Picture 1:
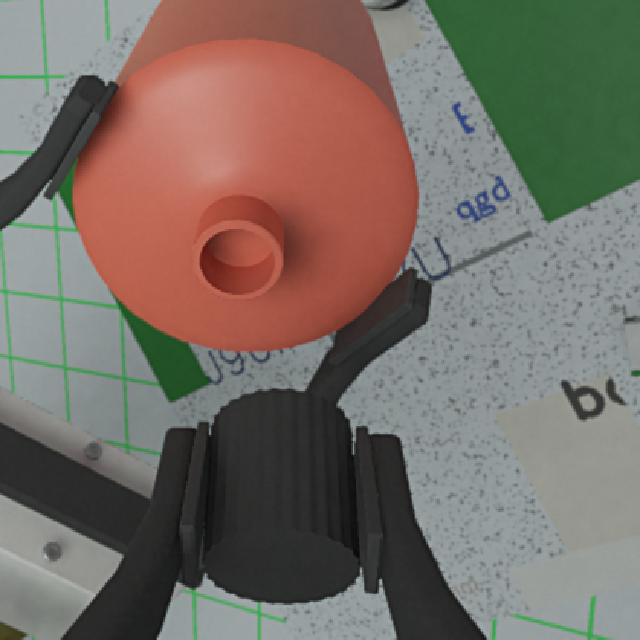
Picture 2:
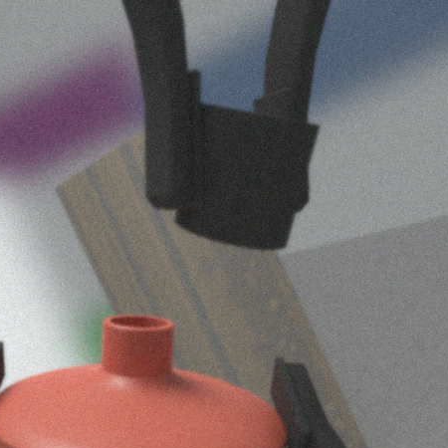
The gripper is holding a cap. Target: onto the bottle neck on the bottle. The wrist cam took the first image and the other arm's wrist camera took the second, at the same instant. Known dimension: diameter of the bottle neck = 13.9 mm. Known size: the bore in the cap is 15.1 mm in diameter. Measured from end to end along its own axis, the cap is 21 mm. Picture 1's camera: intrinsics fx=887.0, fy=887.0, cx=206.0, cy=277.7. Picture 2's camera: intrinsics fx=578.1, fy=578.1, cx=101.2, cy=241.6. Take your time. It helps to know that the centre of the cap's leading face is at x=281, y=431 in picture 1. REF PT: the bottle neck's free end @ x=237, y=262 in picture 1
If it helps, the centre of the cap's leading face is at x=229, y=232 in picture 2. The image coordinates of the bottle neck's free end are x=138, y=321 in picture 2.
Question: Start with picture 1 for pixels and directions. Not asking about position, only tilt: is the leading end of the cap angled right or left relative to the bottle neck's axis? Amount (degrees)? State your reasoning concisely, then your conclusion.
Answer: Leading end at x=281, y=431
20 mm back along its center line: x=281, y=563
If it were straight, that would be at x=278, y=538
The difference has a component of 4.8 px right
At about 8.15 px/mm, that's 4.8 / 8.15 = 0.6 mm
Its back end leans asin(0.6 / 20) = 2° that way, so its leading end points left
=> 2° left
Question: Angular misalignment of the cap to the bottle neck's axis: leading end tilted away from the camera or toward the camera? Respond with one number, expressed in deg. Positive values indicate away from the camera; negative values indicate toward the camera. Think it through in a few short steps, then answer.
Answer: If it were straight, the cap would be seen about 40° from end-on
It's seen about 55° from end-on
Its back end leans 55 - 40 = 15° away from the camera, so its leading end points toward the camera
=> -15
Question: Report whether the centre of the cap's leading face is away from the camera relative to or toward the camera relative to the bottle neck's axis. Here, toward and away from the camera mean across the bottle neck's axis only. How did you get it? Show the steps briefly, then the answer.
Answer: Picture 1: leading end at x=281, y=431, bottle neck at x=237, y=262
Picture 2: leading end at x=229, y=232, bottle neck at x=138, y=321
Let g be the gap along the axis, d the offset away from picture 1's camera, and s the offset to the right in picture 1
s ≈ 8.0 mm
In picture 1 it looks 22.9 mm out along the axis: 0.49 g + 0.87 d - 0.05 s = 22.9
In picture 2 it looks 16.4 mm out along the axis: 0.98 g - 0.17 d + 0.1 s = 16.4
Solving: g = 18.7 mm, d = 16.2 mm
=> Away
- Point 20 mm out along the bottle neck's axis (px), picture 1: x=228, y=336
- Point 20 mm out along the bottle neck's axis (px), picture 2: x=143, y=219
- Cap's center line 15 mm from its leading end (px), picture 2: x=250, y=147
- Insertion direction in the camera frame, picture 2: [-0.04, 1.00, 0.06]
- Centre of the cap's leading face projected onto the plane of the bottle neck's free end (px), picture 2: x=223, y=337
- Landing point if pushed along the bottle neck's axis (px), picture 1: x=283, y=355
